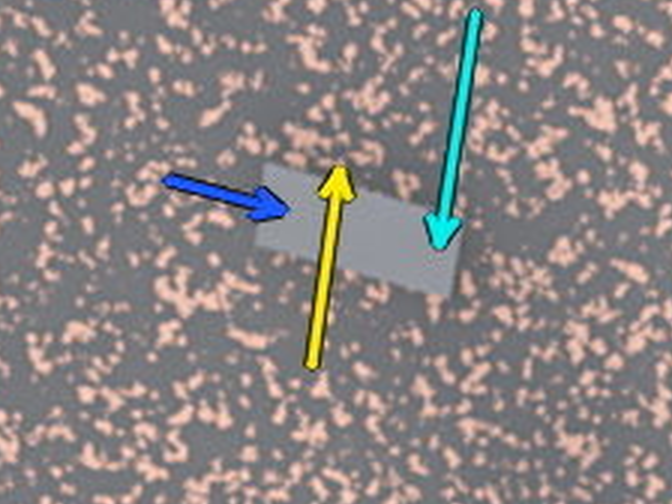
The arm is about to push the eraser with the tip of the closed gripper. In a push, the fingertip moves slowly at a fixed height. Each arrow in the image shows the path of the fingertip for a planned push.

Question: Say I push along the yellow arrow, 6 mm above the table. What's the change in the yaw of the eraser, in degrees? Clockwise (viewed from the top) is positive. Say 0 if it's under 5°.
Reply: 57
